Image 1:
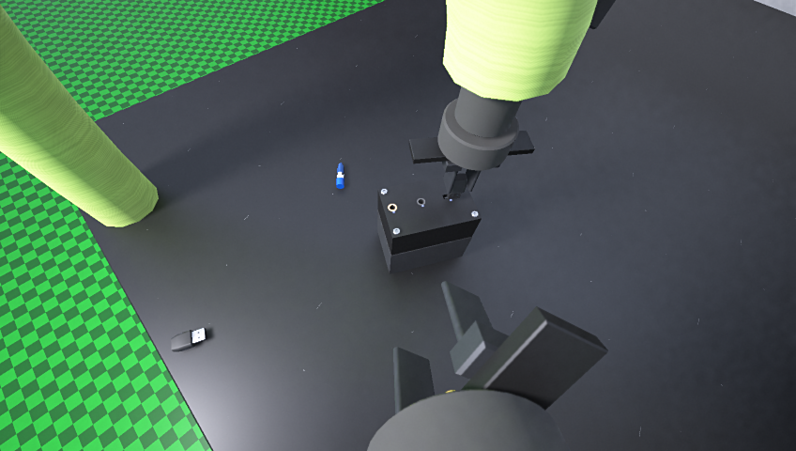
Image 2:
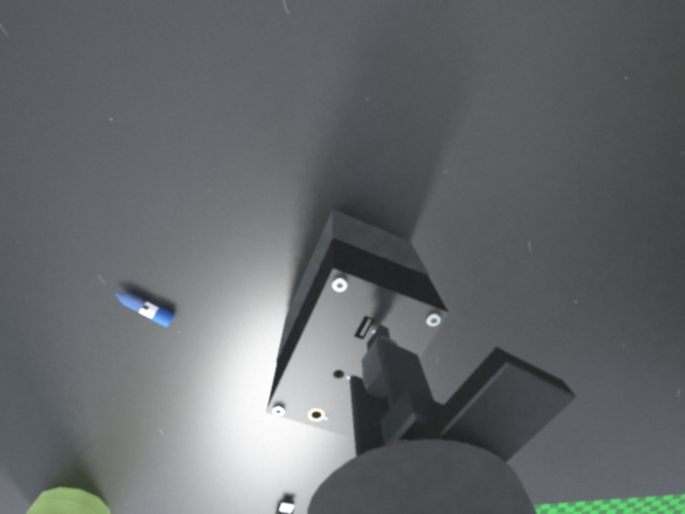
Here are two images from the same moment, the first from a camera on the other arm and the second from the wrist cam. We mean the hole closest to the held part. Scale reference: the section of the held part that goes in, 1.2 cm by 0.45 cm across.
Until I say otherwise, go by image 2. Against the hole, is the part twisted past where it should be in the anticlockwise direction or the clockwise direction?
clockwise

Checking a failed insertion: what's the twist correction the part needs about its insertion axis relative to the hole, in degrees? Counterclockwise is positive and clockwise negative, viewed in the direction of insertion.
6°

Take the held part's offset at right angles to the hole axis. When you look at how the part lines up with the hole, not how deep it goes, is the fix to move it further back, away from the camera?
No

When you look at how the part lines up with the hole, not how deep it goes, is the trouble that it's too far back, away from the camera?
Yes

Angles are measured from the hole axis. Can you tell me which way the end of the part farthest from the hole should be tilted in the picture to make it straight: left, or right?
Right

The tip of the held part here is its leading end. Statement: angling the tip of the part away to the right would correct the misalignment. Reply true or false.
false

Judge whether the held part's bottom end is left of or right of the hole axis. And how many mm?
5.5 mm right

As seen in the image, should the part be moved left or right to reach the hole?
Left
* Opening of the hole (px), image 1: [448, 195]
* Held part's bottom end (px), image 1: [453, 197]
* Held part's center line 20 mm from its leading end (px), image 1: [457, 184]
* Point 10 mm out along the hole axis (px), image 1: [450, 190]
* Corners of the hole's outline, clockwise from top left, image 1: [442, 195], [453, 192], [455, 196], [443, 199]
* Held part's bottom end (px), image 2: [377, 335]
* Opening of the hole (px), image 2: [364, 327]
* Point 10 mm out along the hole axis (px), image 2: [365, 341]
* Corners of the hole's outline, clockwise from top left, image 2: [364, 315], [374, 319], [363, 339], [353, 336]
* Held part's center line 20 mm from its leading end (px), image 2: [381, 365]
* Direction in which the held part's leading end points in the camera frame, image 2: [0.01, -0.39, 0.92]
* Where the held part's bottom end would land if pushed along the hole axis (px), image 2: [376, 329]
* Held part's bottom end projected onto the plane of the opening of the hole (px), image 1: [452, 200]
